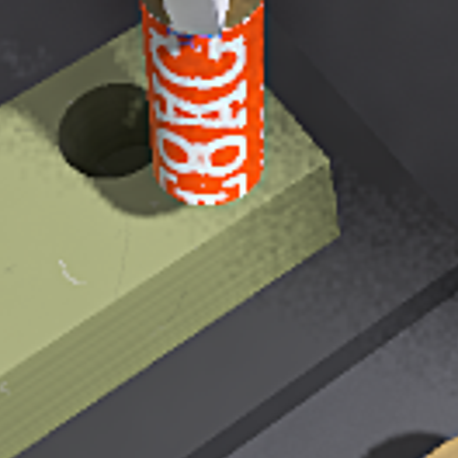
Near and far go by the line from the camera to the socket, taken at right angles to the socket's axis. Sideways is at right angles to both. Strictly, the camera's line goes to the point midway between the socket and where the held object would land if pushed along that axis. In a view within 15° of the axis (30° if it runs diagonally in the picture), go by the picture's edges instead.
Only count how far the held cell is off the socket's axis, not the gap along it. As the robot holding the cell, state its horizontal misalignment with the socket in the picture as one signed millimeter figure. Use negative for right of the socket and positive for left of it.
-11 mm
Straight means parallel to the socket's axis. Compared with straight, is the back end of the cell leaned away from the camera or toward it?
Away from the camera
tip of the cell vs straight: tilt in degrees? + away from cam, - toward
-9°
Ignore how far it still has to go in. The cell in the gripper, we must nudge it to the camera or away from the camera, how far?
Away from the camera, 19 mm.
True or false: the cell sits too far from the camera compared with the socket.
False
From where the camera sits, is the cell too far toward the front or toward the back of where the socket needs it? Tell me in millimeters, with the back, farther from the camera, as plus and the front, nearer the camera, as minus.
-19 mm
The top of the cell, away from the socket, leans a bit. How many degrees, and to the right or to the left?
10° to the right
